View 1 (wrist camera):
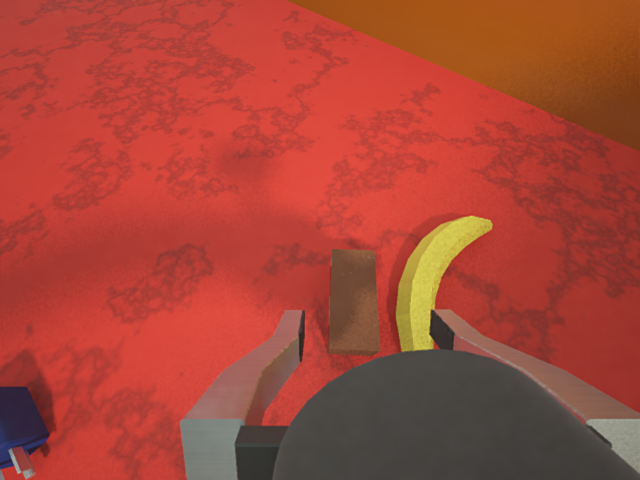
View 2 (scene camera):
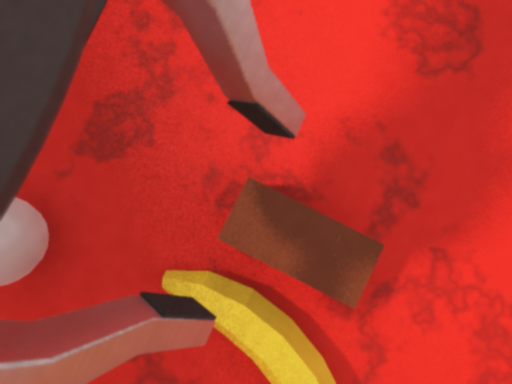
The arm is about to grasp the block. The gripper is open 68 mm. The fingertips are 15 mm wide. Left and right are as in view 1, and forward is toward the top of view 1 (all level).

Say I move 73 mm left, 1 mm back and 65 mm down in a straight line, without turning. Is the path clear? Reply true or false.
false
